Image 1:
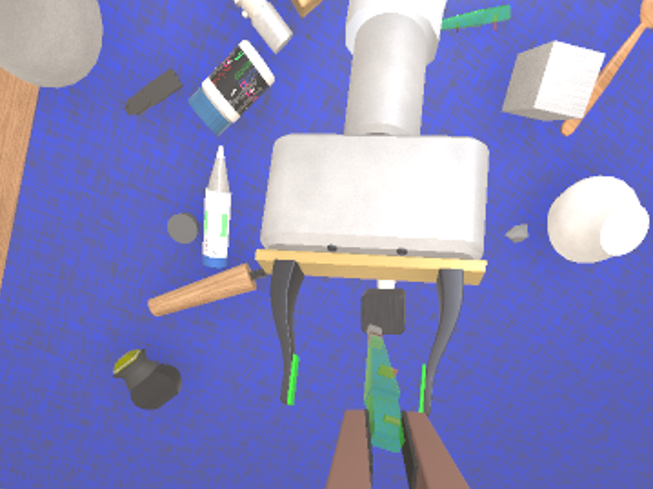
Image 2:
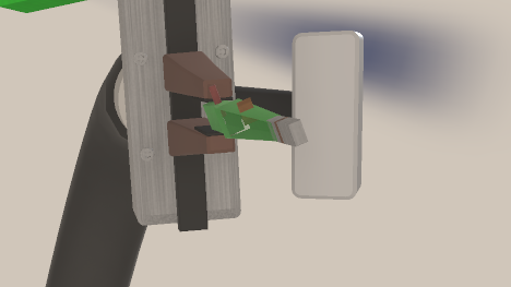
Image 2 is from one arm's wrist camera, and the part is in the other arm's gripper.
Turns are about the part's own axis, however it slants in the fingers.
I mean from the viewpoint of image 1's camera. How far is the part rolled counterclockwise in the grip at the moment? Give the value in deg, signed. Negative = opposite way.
-18

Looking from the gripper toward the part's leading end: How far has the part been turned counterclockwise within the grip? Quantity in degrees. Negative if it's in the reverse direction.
-18

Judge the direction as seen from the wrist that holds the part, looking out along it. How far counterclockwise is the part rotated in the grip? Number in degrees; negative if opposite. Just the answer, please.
-18

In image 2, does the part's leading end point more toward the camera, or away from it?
Toward
